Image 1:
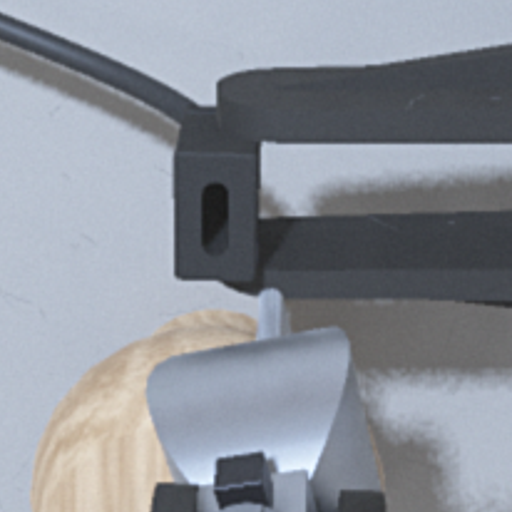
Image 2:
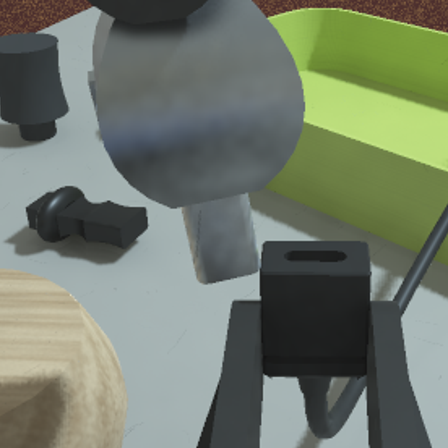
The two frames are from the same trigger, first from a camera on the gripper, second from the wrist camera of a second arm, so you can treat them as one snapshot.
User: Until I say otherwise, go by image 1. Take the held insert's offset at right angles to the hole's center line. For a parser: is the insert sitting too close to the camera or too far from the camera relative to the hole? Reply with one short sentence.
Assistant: It is too far from the camera.

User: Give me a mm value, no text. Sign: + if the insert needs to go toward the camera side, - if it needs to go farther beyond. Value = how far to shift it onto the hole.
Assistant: 14.0

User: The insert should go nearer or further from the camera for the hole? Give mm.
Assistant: Nearer, 14.0 mm.

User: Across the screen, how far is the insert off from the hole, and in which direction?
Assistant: 10.2 mm to the right

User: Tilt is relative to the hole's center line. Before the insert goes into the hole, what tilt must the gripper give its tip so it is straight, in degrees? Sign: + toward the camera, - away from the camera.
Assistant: -7°

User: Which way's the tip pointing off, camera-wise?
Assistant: Toward the camera.

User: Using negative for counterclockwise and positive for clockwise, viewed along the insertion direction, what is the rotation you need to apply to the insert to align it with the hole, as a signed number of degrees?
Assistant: +14°

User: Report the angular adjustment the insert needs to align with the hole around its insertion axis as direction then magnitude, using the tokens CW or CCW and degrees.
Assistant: CW 14

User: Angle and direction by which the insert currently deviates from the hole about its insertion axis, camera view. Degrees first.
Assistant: 14° counterclockwise
